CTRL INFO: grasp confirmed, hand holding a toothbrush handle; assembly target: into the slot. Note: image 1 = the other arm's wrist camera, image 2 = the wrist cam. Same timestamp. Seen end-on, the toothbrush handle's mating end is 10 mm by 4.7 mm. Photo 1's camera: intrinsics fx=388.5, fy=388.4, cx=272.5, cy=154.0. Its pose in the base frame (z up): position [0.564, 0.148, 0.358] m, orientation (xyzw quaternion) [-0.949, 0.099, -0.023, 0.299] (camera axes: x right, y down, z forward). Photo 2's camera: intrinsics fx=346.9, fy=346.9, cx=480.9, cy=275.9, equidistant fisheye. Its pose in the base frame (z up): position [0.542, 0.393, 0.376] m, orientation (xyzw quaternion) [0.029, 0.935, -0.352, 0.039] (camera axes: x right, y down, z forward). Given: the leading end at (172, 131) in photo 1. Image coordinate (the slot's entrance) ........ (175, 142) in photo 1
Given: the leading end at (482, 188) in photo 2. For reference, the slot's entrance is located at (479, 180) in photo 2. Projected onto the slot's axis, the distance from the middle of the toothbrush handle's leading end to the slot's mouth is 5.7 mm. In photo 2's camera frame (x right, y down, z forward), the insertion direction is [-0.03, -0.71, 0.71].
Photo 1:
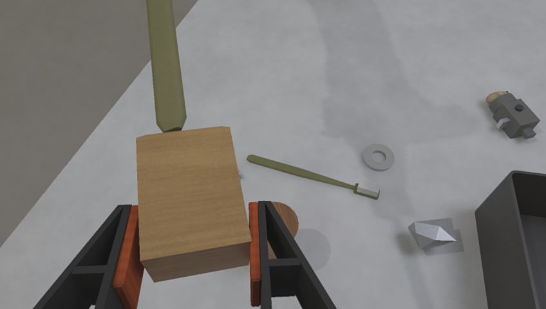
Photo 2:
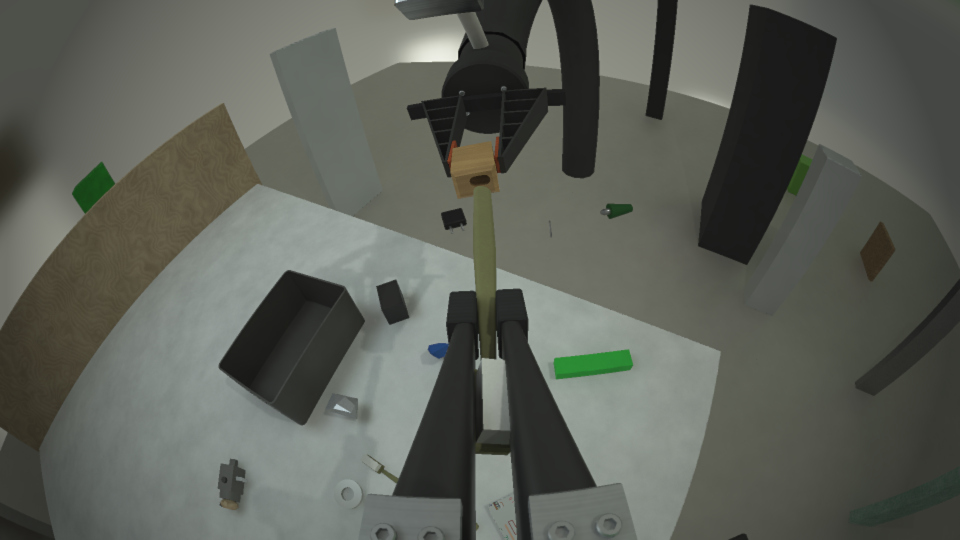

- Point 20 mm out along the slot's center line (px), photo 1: (170, 91)
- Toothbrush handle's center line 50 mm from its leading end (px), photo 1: (160, 16)
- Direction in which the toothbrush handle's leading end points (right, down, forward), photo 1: [0.20, 0.87, -0.44]
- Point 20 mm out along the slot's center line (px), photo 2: (480, 198)
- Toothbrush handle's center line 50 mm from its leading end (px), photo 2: (484, 237)
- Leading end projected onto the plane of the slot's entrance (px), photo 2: (481, 183)
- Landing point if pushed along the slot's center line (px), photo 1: (174, 146)
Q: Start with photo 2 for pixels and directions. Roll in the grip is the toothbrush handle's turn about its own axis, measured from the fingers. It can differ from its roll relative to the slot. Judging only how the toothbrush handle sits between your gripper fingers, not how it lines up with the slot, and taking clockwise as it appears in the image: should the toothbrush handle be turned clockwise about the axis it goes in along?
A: No
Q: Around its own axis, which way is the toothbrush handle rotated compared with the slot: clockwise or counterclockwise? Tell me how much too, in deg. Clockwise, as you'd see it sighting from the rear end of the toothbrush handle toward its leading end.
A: Clockwise, 23°
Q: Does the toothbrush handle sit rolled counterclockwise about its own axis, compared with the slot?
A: No
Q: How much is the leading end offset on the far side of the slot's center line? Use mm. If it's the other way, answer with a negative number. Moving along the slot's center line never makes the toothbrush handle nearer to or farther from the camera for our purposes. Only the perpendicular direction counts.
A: 2.0
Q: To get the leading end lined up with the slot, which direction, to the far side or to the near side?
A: Near side
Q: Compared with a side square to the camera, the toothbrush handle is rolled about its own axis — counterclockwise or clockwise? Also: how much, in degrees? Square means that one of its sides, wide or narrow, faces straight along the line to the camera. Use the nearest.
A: Clockwise, 14°
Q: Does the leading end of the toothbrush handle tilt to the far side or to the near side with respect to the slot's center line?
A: Far side
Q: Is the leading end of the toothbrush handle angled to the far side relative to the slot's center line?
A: Yes
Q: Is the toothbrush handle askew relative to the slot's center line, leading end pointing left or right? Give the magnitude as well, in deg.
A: Right, 1°
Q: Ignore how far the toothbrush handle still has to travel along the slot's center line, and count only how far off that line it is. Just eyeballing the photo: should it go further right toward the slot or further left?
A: It should go further left.
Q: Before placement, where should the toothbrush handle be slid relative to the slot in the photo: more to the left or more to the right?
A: It should be slid more to the left.
